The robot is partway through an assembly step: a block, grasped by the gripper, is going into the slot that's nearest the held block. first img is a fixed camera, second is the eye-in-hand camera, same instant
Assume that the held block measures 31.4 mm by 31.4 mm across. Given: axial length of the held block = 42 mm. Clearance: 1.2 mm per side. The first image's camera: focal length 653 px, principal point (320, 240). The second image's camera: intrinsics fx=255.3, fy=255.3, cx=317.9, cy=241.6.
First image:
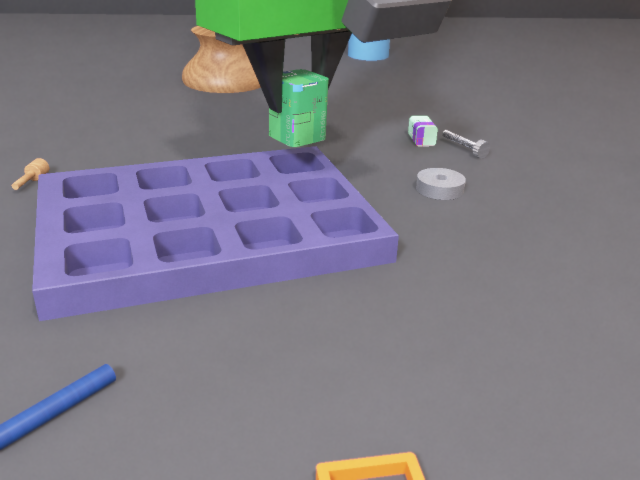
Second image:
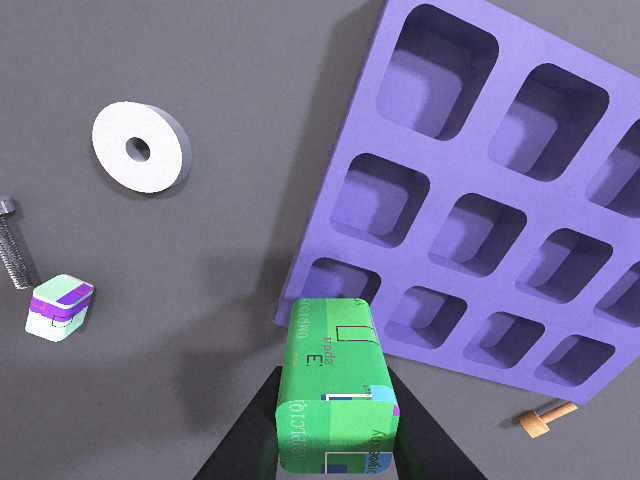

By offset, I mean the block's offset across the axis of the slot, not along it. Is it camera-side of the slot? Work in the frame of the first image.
No.
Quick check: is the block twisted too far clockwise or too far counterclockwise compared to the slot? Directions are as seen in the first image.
counterclockwise
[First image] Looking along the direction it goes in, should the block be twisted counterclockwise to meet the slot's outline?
No.
